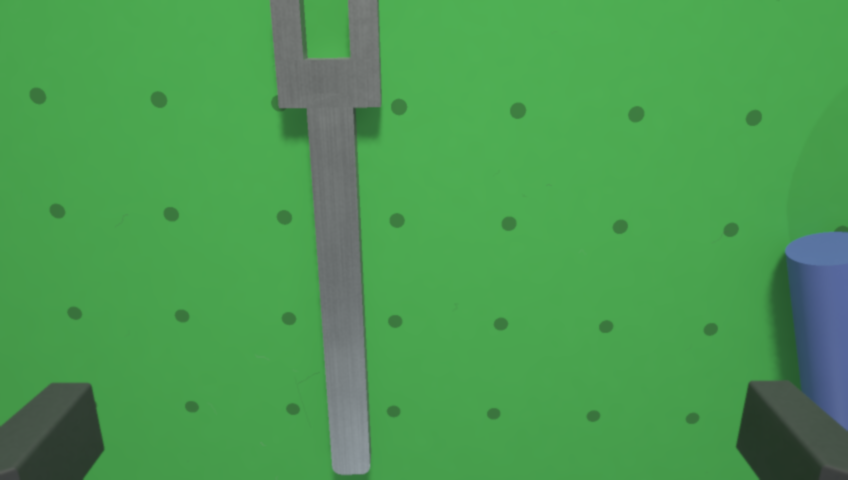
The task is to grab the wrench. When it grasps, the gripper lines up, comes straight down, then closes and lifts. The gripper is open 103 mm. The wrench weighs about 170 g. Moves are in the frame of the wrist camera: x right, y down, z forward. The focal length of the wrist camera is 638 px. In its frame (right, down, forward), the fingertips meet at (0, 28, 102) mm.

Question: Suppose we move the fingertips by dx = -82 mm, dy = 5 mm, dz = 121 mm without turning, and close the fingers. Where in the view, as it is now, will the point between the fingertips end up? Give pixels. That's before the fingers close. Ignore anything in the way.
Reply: (189, 336)

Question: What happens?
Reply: A finger hits the wrench on the way in.
